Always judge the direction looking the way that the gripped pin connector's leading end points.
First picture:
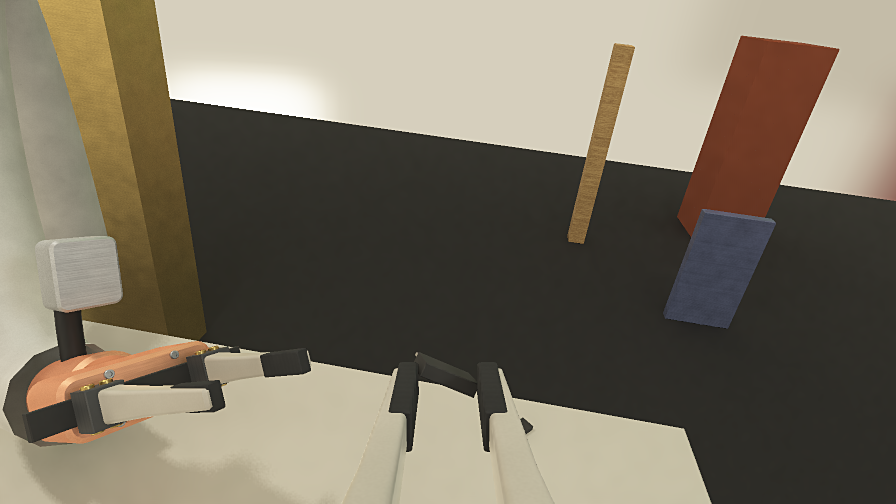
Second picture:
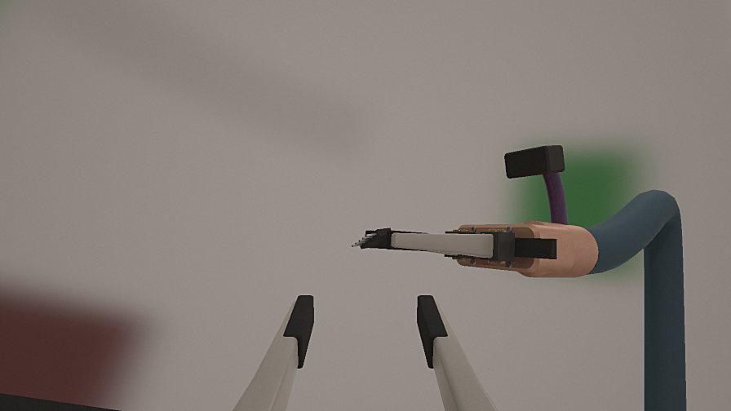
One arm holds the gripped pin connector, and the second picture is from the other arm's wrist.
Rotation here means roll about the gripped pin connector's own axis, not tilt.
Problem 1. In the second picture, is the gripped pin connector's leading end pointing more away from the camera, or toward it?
toward
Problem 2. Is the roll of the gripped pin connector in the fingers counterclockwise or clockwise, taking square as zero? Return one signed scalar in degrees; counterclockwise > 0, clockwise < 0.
-26
